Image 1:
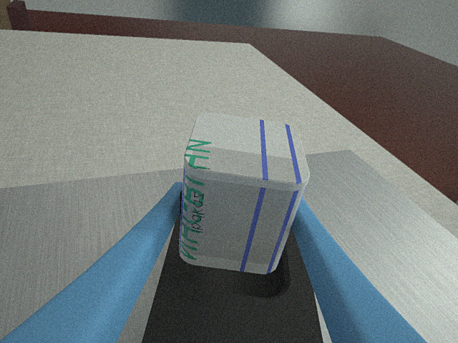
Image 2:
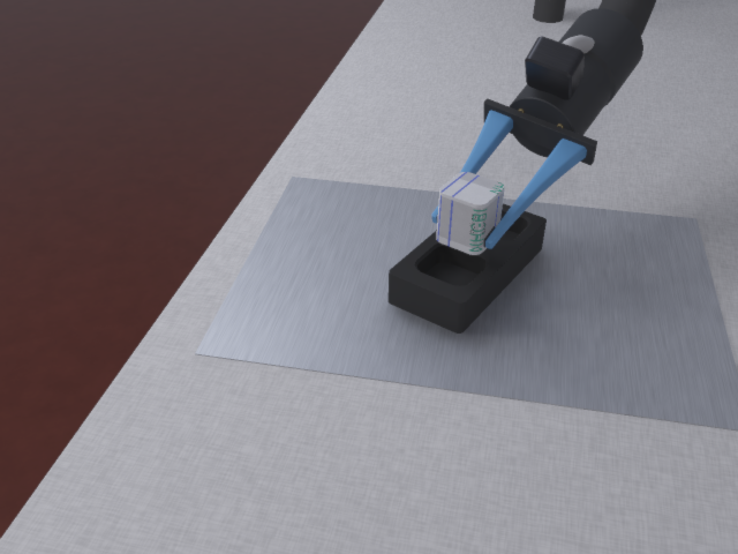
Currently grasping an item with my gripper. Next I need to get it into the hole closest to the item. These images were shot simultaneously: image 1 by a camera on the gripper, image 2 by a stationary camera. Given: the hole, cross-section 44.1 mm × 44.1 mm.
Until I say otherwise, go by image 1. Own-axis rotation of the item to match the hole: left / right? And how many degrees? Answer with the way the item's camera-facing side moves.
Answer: 0 deg
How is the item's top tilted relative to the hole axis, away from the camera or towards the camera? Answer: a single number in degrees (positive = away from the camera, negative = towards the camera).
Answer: 0
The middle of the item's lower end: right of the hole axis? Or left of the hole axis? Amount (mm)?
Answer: 5 mm left
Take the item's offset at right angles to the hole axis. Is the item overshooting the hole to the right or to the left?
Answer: left
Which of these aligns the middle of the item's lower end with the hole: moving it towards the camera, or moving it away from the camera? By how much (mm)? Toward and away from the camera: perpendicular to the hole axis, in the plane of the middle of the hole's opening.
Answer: 10 mm away
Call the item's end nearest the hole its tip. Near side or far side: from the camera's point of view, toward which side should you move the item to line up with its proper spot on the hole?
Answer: Far side
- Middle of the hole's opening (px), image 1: [237, 249]
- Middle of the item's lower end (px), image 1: [230, 231]
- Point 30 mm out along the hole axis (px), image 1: [248, 202]
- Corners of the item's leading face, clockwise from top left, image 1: [191, 195], [273, 206], [279, 277], [175, 263]
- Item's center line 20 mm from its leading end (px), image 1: [237, 194]
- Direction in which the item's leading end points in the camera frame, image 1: [-0.13, 0.80, 0.58]
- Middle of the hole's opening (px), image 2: [452, 263]
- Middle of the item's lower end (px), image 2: [467, 237]
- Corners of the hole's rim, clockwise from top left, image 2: [412, 266], [442, 240], [491, 259], [463, 287]
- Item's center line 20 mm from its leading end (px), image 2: [469, 214]
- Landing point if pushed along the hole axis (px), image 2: [465, 260]
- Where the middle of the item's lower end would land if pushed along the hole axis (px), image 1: [224, 263]
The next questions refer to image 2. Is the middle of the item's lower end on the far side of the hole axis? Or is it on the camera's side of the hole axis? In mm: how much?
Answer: 5 mm to the far side
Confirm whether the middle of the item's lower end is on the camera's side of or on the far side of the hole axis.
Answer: Far side
